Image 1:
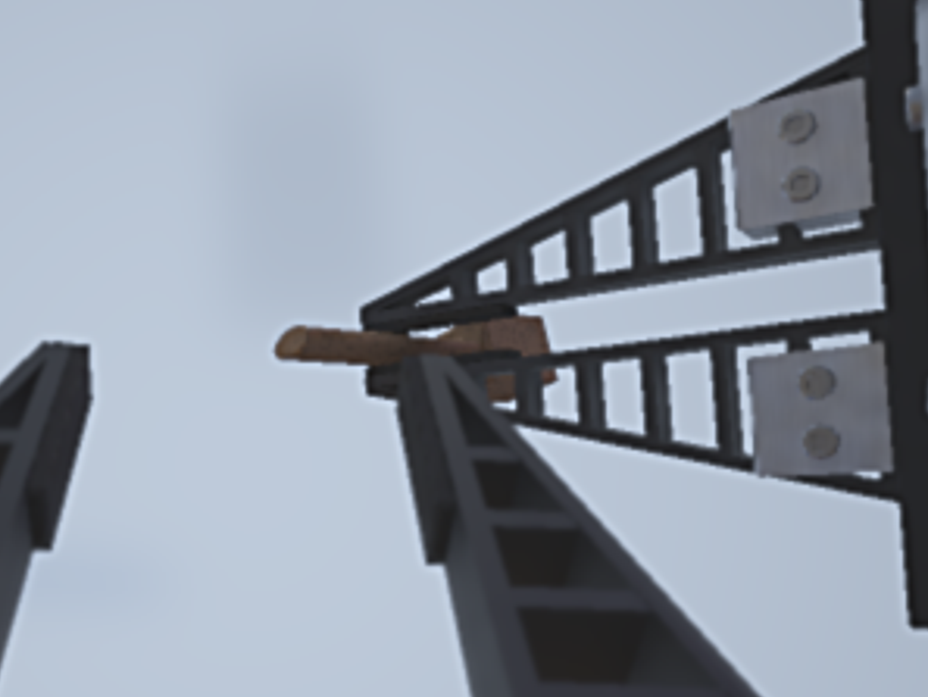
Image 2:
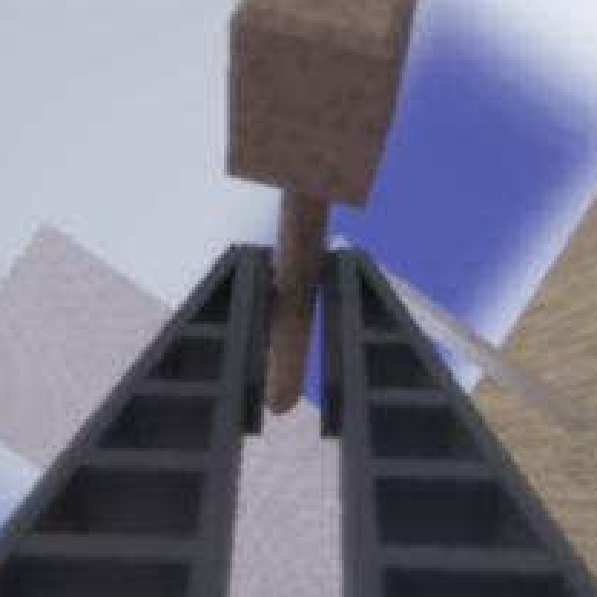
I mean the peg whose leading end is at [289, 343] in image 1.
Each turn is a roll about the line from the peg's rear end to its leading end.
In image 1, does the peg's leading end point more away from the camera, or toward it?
toward
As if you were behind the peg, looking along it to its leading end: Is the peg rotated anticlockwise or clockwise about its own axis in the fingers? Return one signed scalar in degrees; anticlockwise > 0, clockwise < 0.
-14
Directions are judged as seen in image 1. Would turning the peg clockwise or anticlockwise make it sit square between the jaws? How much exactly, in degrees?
14° clockwise
